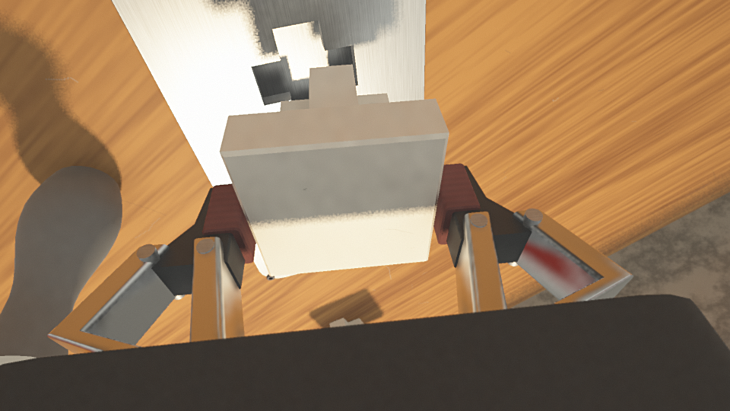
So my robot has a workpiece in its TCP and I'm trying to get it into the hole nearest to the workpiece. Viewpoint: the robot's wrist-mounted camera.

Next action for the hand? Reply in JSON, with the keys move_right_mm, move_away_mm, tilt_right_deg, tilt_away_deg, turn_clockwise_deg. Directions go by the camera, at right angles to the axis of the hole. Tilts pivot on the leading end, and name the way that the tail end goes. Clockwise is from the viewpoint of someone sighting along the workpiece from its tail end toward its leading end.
{"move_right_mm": -6.6, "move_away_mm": -4.0, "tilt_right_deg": 9, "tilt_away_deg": -1, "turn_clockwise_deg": -4}
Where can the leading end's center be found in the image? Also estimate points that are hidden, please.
x=335, y=112
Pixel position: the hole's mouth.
x=307, y=76
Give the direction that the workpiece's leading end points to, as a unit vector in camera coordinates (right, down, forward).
[-0.10, -0.74, 0.67]
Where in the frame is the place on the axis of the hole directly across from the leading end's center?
x=317, y=109
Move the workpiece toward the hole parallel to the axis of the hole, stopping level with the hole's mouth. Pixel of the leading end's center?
x=324, y=80
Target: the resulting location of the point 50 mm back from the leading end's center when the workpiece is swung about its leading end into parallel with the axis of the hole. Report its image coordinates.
x=366, y=197
